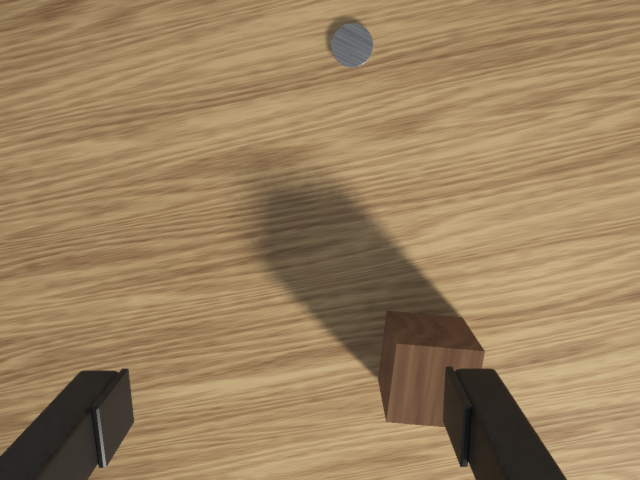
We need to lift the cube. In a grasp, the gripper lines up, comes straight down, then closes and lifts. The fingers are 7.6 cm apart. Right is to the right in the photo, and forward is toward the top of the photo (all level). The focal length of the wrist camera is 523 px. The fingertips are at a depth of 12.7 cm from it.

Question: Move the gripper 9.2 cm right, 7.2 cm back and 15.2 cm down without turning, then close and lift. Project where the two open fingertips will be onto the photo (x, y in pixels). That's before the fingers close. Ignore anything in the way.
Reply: [405, 368] and [542, 367]

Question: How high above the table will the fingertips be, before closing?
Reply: 2.9 cm

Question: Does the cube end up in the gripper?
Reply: No
